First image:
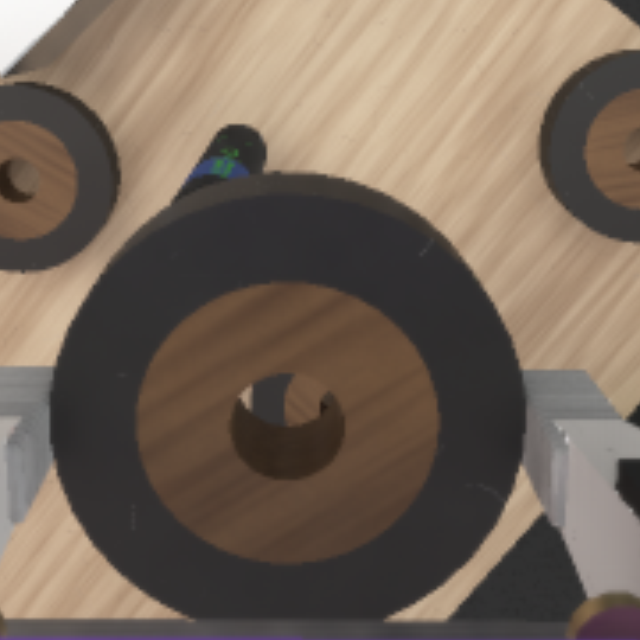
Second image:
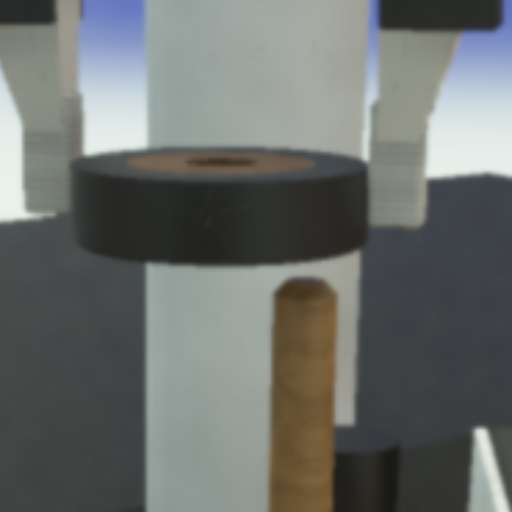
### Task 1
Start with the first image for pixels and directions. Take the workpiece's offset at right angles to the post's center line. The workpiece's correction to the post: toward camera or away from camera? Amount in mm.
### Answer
Toward camera, 0.9 mm.
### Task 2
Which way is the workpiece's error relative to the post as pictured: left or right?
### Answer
Right
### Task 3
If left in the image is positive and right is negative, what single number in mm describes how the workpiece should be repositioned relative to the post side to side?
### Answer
+14.6 mm
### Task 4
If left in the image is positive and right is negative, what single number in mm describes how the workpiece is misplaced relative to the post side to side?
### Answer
-14.6 mm
